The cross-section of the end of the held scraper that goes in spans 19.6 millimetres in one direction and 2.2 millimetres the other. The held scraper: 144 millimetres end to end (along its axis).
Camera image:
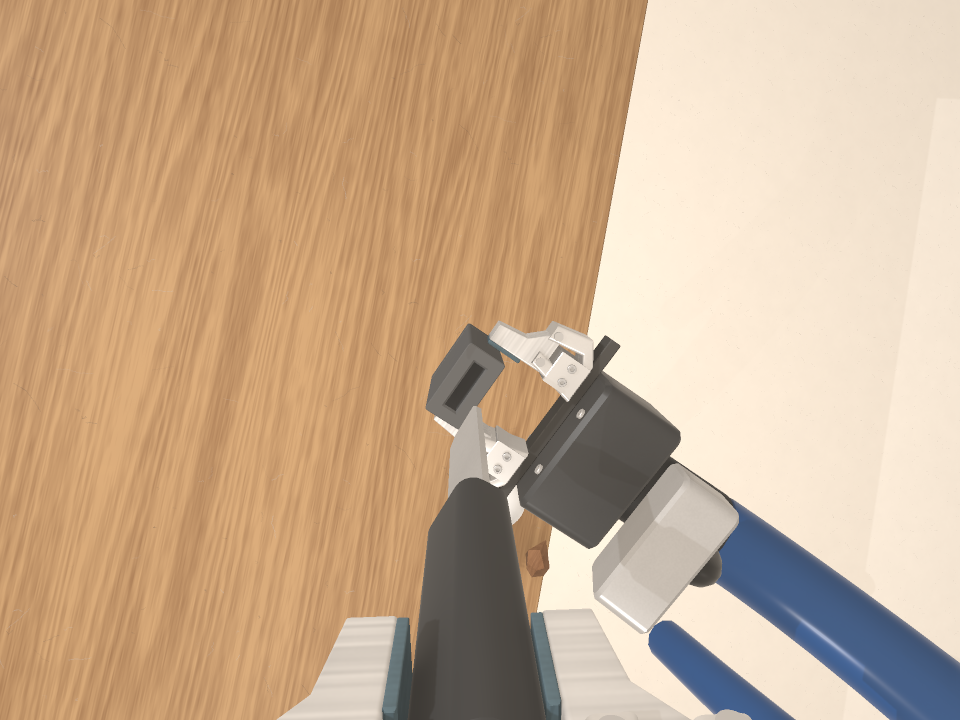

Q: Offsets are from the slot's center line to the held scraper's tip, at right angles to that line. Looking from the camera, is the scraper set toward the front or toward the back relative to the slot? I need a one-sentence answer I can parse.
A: It is set toward the back.
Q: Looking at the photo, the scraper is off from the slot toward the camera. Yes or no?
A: No
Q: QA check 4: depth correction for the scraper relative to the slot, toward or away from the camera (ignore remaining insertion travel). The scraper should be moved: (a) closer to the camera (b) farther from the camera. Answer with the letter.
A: a
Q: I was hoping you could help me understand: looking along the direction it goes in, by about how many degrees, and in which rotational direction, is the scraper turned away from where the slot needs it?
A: 4° counterclockwise
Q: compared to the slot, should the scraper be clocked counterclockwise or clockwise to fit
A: clockwise
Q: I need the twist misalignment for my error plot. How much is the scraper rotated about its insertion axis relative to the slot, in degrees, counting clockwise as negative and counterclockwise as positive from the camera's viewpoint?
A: 4°
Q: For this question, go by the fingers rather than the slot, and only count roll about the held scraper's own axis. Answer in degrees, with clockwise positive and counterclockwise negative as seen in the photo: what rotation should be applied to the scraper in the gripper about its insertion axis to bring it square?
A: -32°
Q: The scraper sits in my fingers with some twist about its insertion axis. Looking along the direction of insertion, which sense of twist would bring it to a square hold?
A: Counterclockwise
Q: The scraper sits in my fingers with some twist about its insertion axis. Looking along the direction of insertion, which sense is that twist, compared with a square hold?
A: Clockwise
